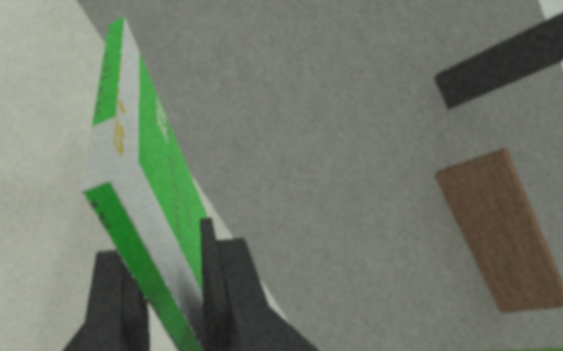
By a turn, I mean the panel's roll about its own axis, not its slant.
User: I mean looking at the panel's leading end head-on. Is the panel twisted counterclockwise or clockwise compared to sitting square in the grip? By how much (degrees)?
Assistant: Clockwise, 18°

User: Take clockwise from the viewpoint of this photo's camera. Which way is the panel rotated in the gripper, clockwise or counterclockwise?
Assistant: Counterclockwise

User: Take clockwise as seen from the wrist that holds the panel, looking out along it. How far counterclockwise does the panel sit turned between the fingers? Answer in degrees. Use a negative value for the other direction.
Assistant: 18
